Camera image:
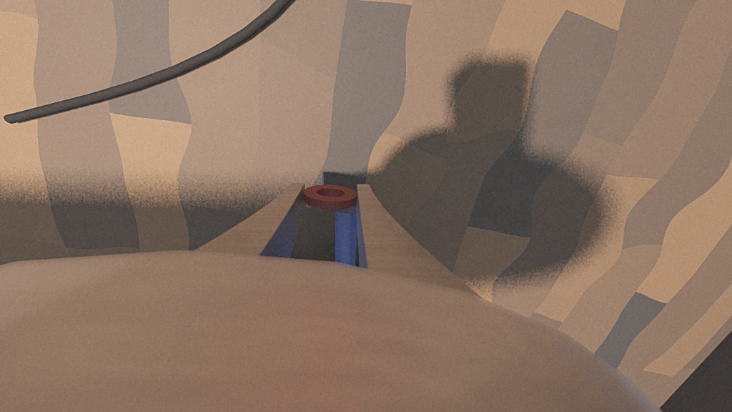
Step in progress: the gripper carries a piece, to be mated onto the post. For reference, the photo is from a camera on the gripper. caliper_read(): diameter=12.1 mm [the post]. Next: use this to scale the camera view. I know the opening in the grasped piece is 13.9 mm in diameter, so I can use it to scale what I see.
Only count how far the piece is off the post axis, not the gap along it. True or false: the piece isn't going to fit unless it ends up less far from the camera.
False
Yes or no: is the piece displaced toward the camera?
Yes
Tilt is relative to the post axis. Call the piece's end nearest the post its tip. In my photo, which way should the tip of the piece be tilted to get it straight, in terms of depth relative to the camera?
Away from the camera
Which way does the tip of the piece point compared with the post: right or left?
Left
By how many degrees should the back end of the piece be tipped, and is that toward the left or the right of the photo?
3°, toward the left.
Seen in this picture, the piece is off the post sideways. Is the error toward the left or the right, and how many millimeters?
Toward the left, 8.3 mm
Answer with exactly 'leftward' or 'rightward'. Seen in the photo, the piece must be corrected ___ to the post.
rightward
